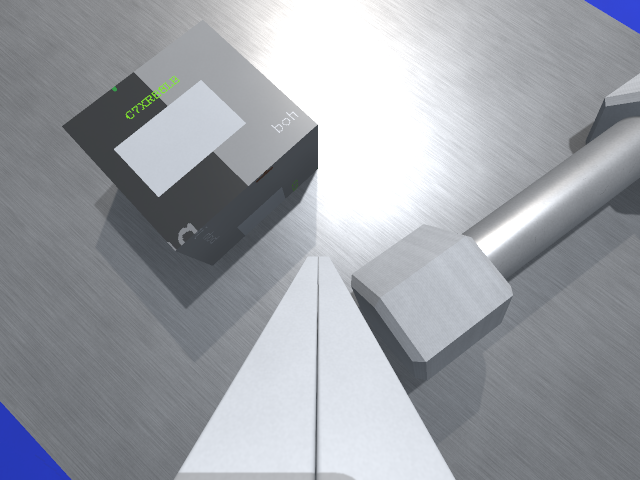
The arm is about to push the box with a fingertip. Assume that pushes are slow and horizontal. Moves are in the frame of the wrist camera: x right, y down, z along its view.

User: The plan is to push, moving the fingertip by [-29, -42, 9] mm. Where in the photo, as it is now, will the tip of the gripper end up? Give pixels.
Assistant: [248, 167]

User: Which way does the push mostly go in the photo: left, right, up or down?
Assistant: up

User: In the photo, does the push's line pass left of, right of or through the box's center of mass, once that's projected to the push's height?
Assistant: Right of it

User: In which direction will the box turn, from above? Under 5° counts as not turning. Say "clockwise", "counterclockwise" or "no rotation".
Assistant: counterclockwise

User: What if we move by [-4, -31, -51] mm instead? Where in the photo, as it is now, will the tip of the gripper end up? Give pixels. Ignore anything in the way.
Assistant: [298, 154]

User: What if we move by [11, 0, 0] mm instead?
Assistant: [347, 269]

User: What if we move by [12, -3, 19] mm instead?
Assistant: [345, 259]

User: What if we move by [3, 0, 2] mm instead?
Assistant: [326, 269]

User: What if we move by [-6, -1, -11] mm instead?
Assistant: [300, 269]
